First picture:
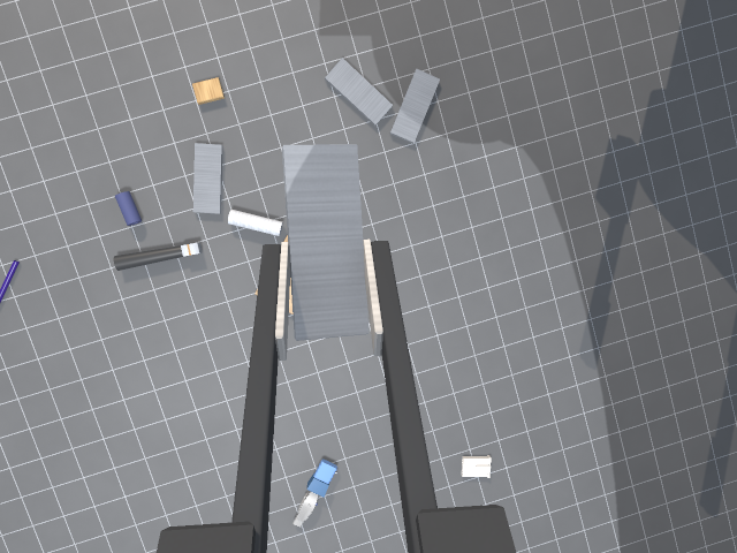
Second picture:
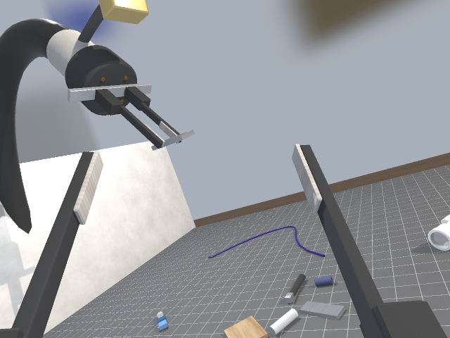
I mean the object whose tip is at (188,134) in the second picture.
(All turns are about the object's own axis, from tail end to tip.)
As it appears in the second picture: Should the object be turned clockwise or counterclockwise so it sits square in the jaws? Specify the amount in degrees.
9° clockwise

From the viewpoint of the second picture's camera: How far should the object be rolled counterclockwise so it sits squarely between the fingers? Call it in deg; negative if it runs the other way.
-9

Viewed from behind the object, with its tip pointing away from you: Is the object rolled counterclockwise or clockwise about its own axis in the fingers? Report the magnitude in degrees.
9° clockwise

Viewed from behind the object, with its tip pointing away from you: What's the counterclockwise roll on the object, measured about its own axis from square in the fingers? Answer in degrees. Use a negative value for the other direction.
-9

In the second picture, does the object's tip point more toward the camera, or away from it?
Toward
